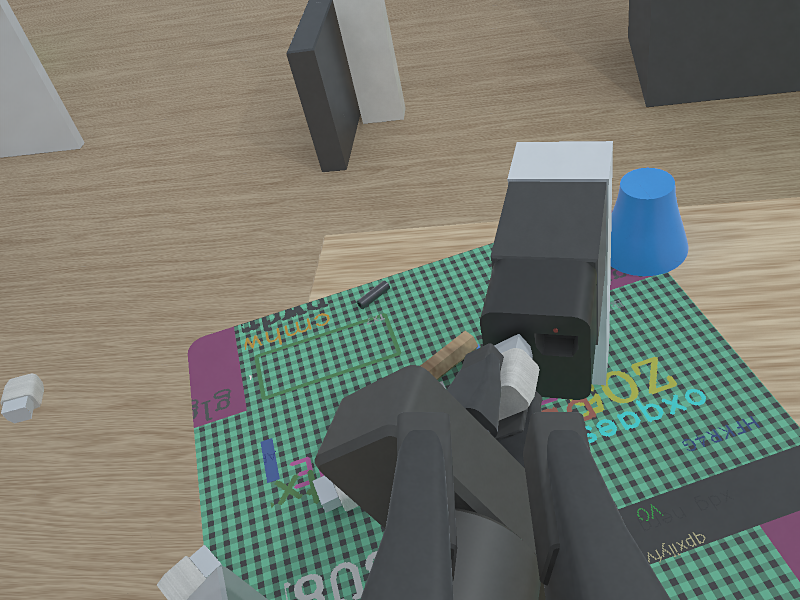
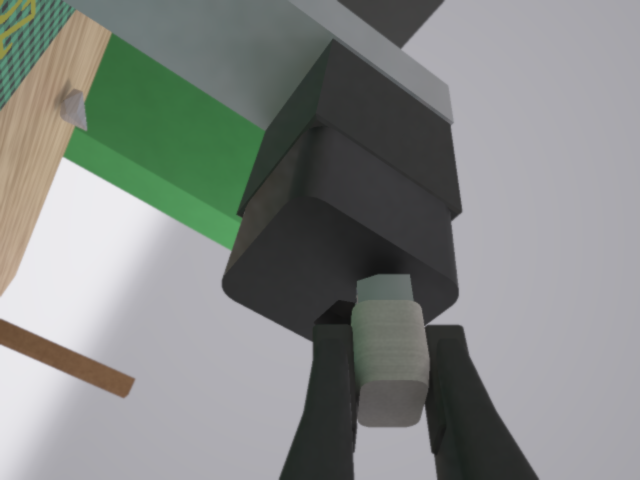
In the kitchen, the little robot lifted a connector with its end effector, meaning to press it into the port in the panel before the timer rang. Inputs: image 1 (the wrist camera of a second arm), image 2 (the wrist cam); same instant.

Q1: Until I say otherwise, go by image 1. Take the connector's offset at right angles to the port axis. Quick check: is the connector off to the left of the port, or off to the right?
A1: It's off to the left.
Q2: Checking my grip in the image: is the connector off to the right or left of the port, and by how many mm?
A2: Left, 17.8 mm
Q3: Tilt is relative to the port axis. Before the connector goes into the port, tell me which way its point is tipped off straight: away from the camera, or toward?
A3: Away
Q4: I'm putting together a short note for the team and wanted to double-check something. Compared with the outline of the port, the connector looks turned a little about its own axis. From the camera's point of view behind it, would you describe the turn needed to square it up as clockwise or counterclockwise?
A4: Clockwise
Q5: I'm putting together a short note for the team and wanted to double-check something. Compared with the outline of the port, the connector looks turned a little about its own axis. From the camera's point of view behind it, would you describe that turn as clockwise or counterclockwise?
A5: Counterclockwise
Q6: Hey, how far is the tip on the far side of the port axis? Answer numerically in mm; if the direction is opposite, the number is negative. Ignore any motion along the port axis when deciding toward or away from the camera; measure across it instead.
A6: 4.3
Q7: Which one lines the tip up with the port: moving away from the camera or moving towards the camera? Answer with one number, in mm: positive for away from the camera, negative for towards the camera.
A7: -4.3
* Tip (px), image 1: x=512, y=351
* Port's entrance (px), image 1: x=556, y=345
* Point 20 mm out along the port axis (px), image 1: x=551, y=382
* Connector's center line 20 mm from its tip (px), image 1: x=504, y=384
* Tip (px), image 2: x=380, y=295
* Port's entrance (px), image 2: x=344, y=321
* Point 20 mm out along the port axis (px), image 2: x=339, y=380
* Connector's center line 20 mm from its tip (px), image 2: x=387, y=361
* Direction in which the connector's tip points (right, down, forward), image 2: [0.00, -0.71, 0.70]
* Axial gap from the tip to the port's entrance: 3.8 mm
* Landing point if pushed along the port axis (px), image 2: x=381, y=285
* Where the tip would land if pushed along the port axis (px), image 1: x=513, y=344
